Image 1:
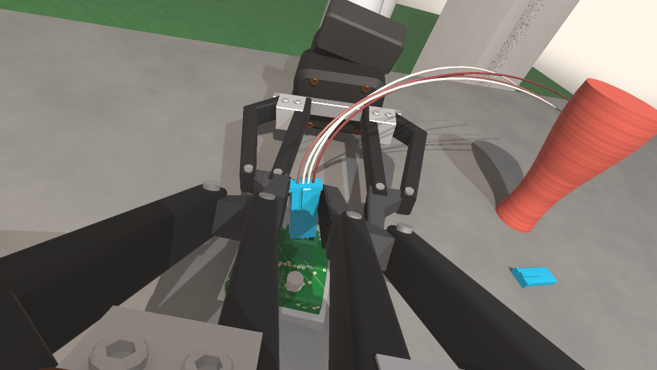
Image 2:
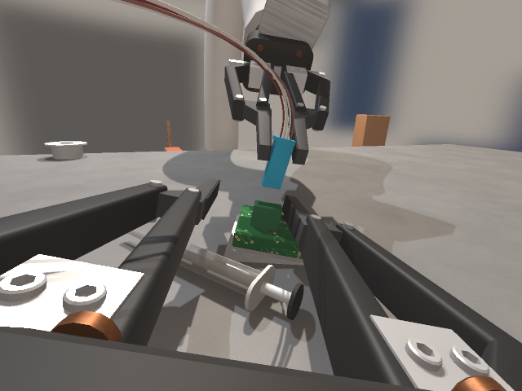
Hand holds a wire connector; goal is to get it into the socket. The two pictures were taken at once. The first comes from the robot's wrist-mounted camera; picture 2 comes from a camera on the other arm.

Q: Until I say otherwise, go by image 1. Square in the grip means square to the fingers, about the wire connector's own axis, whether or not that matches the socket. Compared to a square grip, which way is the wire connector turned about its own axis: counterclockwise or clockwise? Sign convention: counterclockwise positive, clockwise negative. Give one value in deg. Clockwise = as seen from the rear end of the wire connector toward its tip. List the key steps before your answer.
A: Across its tip, its midline runs from (289, 235) to (314, 233)
Square in the fingers, that would run from (289, 233) to (315, 235)
So it's rolled about 14° counterclockwise
Final answer: 14

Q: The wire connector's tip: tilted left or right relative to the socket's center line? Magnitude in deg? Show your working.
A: Tip at (302, 234)
20 mm back along its center line: (304, 199)
If it were straight, that would be at (308, 200)
The difference has a component of 4.4 px left
At about 2.54 px/mm, that's 4.4 / 2.54 = 1.7 mm
Its rear end leans asin(1.7 / 20) = 5° that way, so its tip points right
Final answer: right, 5°

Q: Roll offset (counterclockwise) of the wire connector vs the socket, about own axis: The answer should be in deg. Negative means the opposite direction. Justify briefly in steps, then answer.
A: Across its tip, its midline runs from (289, 235) to (314, 233)
Matched to the socket, that would run from (289, 232) to (315, 236)
So it's rolled about 19° counterclockwise
Final answer: 19

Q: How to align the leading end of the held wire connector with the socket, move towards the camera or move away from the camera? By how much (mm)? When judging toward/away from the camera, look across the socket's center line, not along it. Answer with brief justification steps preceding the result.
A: Image 1: tip at (302, 234), socket at (301, 234)
Image 2: tip at (270, 186), socket at (268, 204)
Let g be the gap along the axis, d the offset away from image 1's camera, and s the offset to the right in image 1
s ≈ 0.2 mm
In image 1 it looks -0.1 mm out along the axis: 0.68 g + 0.73 d = -0.1
In image 2 it looks 10.3 mm out along the axis: 0.94 g - 0.35 d - 0.04 s = 10.3
Solving: g = 8.1 mm, d = -7.7 mm
Final answer: away, 7.7 mm
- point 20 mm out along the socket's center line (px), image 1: (308, 202)
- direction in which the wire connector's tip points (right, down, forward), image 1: [-0.07, 0.78, 0.62]
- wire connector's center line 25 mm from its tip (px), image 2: (283, 144)
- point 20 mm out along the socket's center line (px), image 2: (275, 170)
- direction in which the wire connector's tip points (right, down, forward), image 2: [-0.27, 0.92, 0.29]
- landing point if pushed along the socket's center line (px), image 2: (267, 199)
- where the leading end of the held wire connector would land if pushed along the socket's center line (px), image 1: (299, 247)

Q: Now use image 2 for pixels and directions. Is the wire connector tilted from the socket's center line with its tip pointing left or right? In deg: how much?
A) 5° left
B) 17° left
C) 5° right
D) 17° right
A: A

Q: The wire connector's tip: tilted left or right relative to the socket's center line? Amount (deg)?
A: left, 5°
